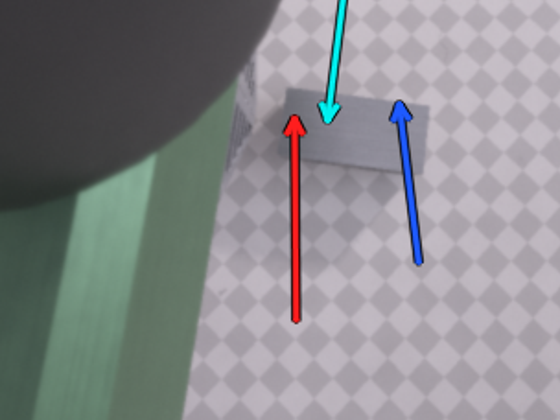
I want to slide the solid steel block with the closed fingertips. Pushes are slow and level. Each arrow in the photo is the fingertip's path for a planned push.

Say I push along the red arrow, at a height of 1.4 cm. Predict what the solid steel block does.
It slides, and turns clockwise by about 40° (seen from above).
